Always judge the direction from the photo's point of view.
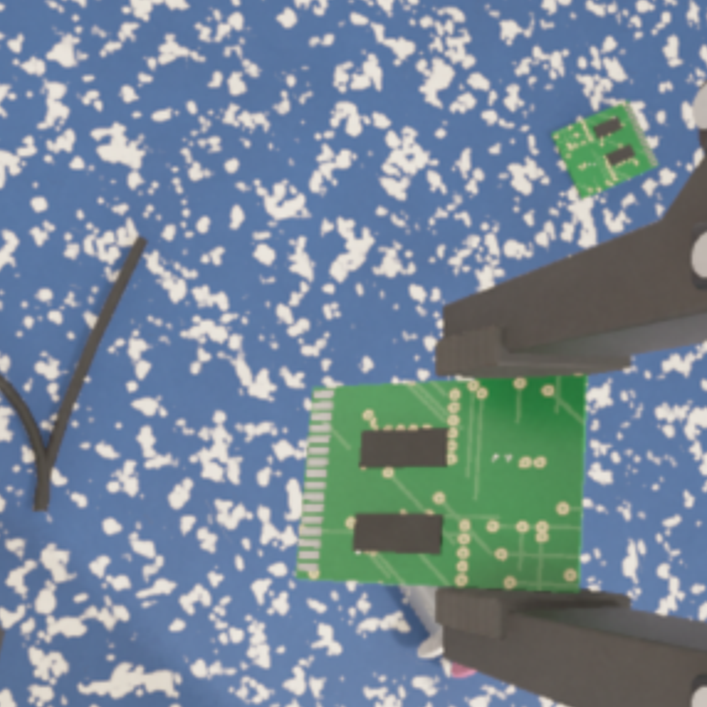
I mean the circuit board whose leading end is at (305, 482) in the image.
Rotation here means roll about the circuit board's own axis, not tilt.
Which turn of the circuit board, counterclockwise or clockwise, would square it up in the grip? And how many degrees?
Counterclockwise, 13°
